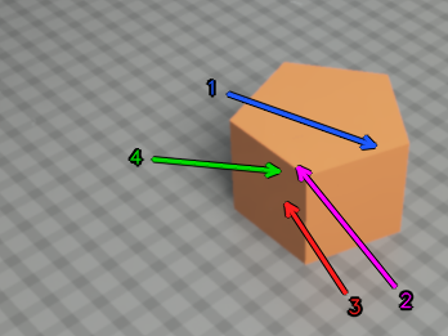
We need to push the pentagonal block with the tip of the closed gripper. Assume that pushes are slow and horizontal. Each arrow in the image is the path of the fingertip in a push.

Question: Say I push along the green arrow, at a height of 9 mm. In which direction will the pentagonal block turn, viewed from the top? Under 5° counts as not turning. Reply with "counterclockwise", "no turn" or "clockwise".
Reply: no turn
